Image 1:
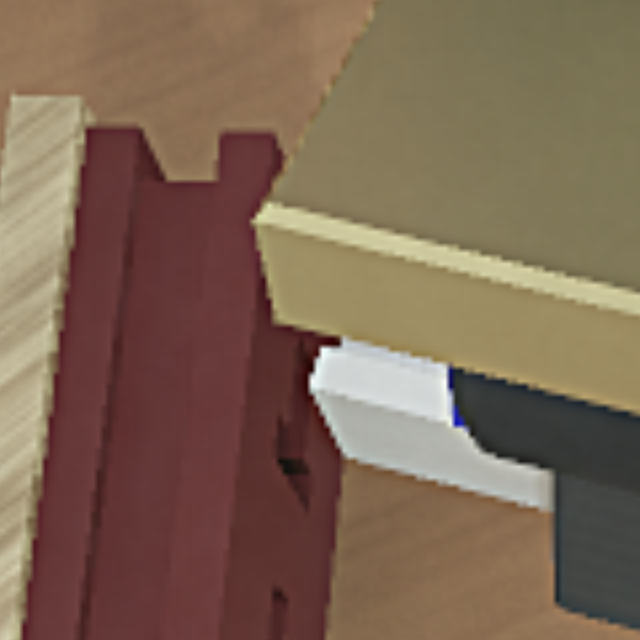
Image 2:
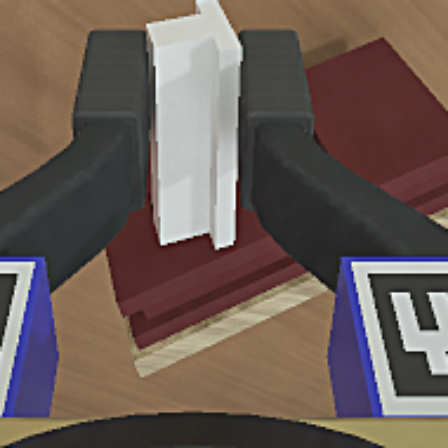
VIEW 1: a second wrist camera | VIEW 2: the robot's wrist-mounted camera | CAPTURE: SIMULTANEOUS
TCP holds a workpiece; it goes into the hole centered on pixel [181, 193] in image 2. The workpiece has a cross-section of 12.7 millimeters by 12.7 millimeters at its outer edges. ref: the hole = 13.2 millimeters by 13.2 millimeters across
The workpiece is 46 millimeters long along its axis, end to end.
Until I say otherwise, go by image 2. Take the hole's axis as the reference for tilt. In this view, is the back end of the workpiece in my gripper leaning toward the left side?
No

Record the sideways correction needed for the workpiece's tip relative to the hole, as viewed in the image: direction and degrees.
Right, 13°

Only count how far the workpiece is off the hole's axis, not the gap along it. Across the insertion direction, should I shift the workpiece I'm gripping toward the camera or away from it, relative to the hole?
I should shift it away from the camera.

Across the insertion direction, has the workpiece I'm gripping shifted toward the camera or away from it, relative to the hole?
It has shifted toward the camera.
